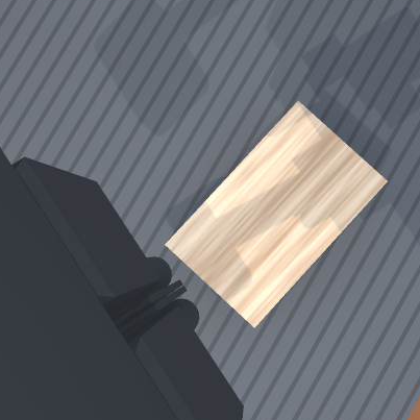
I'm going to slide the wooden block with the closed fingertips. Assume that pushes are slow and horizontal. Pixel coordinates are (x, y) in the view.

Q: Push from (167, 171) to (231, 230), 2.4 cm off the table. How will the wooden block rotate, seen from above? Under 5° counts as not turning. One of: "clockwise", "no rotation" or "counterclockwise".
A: counterclockwise
